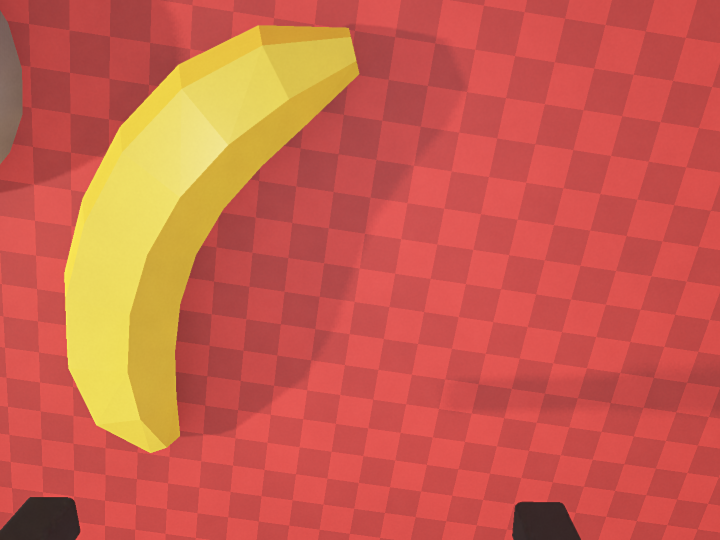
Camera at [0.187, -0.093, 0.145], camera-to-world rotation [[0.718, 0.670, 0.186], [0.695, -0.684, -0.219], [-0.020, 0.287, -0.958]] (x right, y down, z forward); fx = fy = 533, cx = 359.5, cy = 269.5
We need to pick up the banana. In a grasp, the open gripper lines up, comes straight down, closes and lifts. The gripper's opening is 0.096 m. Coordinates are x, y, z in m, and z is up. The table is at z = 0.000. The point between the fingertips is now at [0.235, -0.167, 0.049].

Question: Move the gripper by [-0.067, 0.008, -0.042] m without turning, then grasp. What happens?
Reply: It's held firmly, and lifts cleanly.
